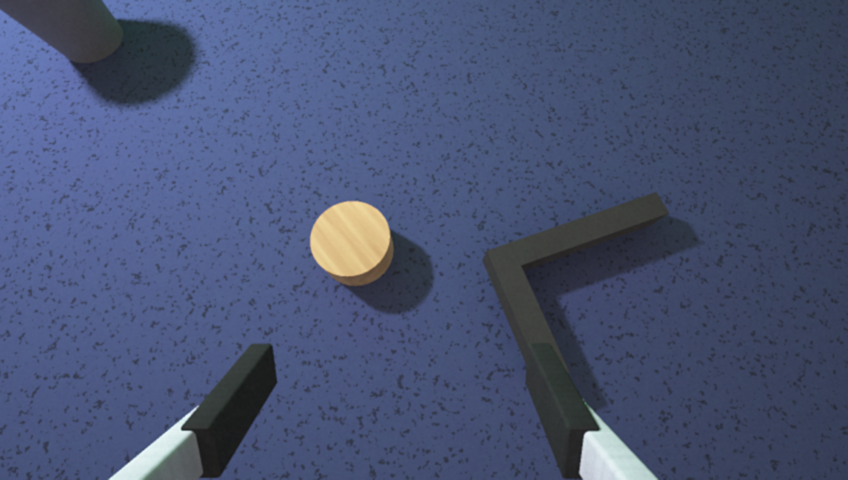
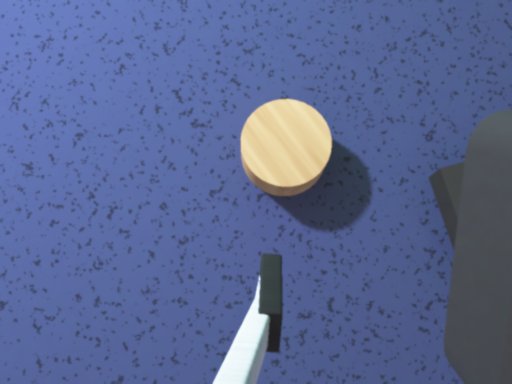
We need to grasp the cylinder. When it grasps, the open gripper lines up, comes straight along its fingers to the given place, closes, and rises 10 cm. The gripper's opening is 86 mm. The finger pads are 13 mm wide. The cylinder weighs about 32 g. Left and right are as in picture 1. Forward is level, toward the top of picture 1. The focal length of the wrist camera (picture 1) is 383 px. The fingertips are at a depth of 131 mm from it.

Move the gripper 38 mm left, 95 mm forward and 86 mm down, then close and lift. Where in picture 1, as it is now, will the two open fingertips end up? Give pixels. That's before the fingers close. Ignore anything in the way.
(286, 212) and (421, 211)

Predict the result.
The fingers miss it, and close on air.

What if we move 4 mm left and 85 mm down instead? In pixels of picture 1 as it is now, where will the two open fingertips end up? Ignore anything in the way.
(326, 368) and (482, 368)

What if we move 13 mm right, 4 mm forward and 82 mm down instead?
(357, 360) and (514, 360)
